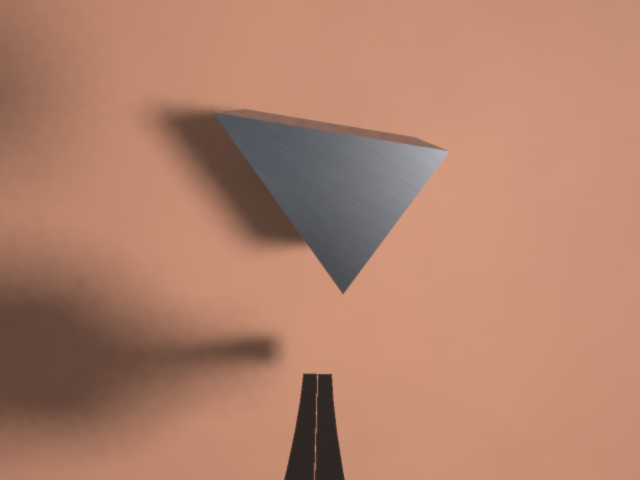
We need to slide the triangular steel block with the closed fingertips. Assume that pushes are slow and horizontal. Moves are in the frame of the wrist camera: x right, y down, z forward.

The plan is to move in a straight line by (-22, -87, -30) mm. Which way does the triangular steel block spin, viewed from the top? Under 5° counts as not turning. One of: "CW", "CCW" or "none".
CW

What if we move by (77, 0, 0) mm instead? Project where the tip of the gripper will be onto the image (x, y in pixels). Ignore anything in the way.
(545, 386)
